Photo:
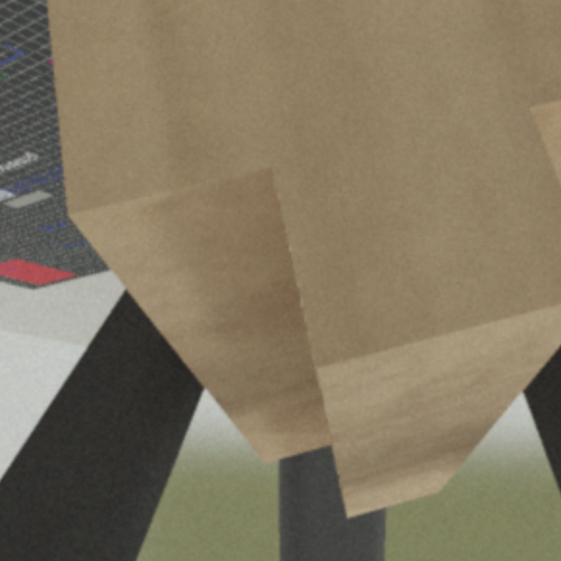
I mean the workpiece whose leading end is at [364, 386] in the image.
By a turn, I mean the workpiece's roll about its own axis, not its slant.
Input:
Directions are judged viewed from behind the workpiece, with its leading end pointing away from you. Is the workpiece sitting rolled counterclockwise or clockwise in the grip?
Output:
counterclockwise
